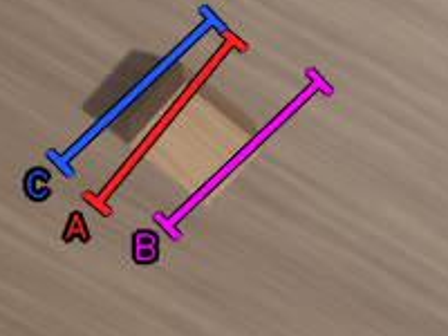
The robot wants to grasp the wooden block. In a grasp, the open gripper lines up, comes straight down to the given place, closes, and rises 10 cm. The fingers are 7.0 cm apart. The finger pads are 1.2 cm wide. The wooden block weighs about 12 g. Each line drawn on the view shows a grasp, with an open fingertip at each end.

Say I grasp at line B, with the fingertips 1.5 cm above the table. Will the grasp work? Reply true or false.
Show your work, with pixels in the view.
Open fingertips: [167, 226] and [319, 81]
Way in: clear.
The fingers overlap it by 0.8 cm from their tips.
Width at the pads: 2.6 cm
Once gripped, the pads press on it head-on.
Weight: about 12 g
Center of mass: [194, 132], 1.4 cm horizontally from the middle of where it's gripped
The pads can hold that.
Answer: true
